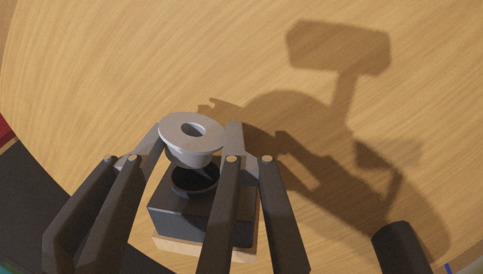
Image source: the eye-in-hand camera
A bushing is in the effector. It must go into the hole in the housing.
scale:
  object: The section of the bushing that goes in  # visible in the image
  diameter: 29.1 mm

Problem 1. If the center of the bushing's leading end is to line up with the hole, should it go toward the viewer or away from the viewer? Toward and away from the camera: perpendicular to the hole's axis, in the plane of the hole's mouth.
away
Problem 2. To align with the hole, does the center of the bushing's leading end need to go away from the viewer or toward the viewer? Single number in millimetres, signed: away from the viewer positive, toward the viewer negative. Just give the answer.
5.1
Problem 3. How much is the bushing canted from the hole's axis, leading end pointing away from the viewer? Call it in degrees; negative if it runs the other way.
6
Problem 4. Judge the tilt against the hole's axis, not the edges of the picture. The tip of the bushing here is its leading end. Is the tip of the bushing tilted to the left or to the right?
The tip is tilted to the left.
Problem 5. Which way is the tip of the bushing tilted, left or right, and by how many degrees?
Left, 16 degrees
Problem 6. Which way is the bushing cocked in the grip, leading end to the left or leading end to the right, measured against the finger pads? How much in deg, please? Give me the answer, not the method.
18° left
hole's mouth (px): (195, 173)
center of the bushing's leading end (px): (188, 152)
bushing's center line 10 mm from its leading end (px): (191, 138)
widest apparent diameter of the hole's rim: 49 px
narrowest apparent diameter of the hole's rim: 32 px
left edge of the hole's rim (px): (171, 177)
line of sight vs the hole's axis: 50°
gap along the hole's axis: 21.6 mm
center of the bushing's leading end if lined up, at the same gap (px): (191, 147)
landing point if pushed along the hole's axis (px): (192, 179)
